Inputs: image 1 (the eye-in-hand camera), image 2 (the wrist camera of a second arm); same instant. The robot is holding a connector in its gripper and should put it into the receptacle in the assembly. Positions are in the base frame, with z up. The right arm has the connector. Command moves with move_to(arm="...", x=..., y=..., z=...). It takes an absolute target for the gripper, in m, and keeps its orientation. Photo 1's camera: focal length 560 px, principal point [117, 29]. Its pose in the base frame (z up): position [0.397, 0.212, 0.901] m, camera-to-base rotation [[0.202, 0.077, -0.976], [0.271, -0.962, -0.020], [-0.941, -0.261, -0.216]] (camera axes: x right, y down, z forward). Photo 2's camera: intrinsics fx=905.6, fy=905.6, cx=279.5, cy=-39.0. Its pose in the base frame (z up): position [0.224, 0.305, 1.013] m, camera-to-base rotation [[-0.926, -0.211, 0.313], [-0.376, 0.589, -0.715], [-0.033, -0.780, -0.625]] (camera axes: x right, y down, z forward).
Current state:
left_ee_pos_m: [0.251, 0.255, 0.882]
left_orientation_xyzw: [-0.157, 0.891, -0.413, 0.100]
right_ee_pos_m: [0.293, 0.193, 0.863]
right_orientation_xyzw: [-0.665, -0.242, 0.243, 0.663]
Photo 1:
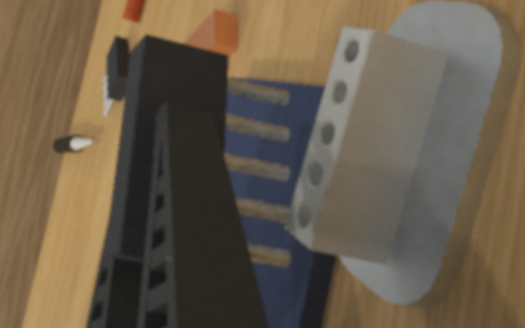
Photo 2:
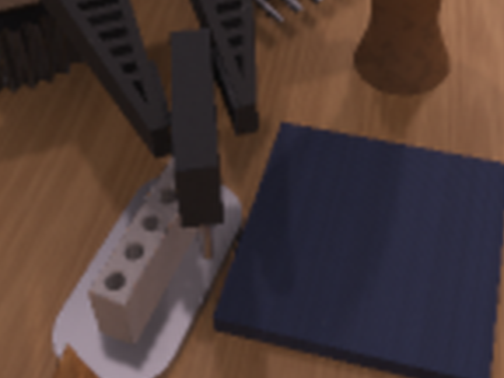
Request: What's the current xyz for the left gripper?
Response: [0.251, 0.255, 0.882]
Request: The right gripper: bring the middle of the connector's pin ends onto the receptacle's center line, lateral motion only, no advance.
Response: move_to(arm="right", x=0.301, y=0.204, z=0.863)
